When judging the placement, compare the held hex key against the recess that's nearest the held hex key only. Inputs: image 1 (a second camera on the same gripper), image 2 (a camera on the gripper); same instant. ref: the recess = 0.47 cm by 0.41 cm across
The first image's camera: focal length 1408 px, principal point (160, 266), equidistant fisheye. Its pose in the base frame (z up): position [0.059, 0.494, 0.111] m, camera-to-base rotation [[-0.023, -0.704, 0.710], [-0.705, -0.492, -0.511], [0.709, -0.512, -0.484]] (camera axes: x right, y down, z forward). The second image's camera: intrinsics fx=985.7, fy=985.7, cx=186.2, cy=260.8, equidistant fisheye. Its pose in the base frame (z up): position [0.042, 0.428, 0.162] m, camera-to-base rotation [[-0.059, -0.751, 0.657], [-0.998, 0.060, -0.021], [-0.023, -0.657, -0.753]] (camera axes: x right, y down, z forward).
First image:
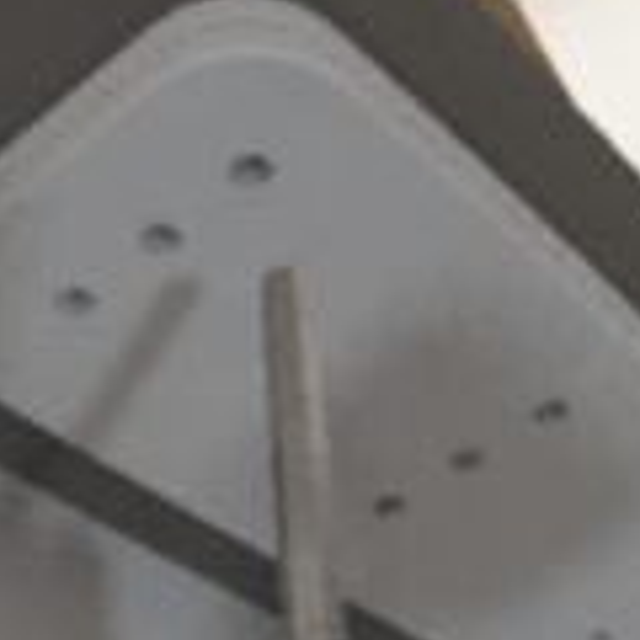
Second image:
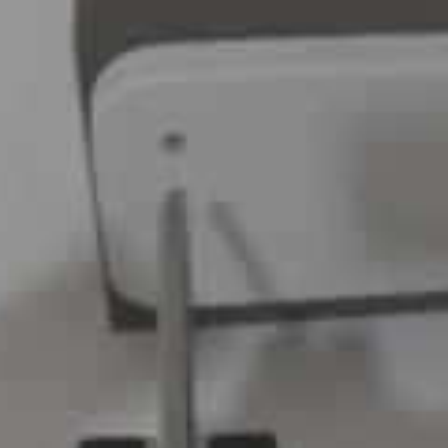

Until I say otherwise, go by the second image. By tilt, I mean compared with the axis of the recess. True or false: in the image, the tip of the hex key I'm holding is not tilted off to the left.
True

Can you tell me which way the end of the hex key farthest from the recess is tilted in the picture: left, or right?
Left
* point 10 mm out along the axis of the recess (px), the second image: (179, 188)
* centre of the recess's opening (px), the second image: (176, 144)
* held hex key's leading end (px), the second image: (173, 208)

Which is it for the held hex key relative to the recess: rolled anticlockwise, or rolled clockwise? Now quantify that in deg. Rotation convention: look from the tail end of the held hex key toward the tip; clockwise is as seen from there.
Unclear from this view: somewhere between 18 degrees clockwise and 15 degrees anticlockwise. I'd look again from closer, or from another side.
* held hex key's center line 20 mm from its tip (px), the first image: (301, 470)
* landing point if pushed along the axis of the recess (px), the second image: (167, 129)

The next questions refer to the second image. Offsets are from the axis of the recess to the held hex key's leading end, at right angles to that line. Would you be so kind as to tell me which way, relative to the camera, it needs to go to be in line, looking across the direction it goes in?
Away from the camera
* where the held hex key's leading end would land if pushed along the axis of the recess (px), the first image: (267, 146)
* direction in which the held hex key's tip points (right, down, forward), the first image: [0.00, -0.69, 0.73]
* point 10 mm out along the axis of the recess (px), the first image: (258, 247)
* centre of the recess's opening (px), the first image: (250, 172)
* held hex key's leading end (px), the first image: (284, 280)
